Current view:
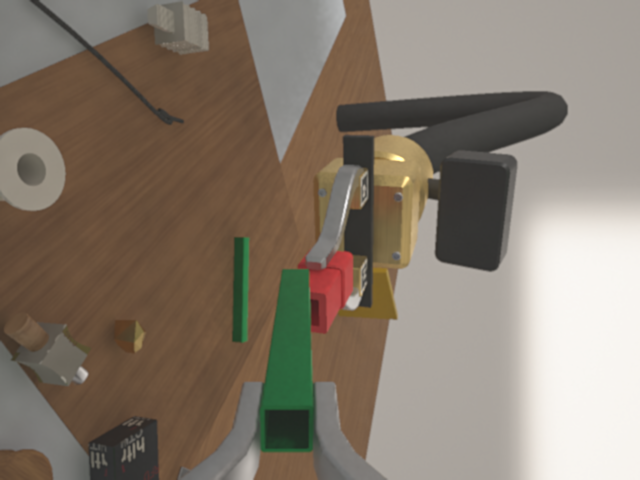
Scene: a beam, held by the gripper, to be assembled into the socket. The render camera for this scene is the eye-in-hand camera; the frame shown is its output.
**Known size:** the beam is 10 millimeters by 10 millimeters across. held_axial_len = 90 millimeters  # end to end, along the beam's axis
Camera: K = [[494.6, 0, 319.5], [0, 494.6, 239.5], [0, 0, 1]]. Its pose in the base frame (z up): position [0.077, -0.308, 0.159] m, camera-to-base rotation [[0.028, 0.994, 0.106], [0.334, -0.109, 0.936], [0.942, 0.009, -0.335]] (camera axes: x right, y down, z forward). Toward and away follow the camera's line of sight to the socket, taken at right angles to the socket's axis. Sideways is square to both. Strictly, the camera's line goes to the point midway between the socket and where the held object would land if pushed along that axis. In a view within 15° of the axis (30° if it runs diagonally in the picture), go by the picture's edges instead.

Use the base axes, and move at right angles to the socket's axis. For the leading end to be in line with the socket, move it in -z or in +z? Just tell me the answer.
+z
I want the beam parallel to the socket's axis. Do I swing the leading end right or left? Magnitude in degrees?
11 degrees right
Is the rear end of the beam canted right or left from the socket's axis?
Right
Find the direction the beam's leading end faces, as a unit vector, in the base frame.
[-0.12, 0.93, -0.36]
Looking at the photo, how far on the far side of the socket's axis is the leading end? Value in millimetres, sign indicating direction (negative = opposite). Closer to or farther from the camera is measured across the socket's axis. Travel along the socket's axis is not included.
-10.1
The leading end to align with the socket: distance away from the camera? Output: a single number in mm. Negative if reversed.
10.1
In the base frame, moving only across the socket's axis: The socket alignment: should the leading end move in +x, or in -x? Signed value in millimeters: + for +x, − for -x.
13.1
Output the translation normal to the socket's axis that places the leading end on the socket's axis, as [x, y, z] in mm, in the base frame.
[13.1, 3.6, 1.0]
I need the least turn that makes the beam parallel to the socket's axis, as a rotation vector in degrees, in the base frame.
[19, 5, 7]
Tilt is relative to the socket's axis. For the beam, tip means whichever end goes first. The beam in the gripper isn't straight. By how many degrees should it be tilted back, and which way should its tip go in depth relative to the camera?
18°, tip toward the camera
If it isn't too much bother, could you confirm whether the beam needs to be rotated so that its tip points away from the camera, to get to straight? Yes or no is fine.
No
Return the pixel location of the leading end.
(295, 281)
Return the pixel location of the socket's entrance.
(304, 311)
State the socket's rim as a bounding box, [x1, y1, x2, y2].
[289, 296, 319, 326]
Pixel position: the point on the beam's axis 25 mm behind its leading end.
(294, 306)
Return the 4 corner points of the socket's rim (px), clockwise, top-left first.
(289, 296), (318, 299), (319, 326), (291, 322)
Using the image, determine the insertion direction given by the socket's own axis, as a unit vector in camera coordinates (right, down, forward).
[0.29, -0.37, 0.88]
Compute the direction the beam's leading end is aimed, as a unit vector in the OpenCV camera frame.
[-0.03, -0.23, 0.97]
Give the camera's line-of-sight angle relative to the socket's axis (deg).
36
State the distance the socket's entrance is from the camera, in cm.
19.0 cm
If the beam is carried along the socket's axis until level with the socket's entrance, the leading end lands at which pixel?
(297, 279)
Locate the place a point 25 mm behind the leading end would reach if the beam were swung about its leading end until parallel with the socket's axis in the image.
(269, 316)
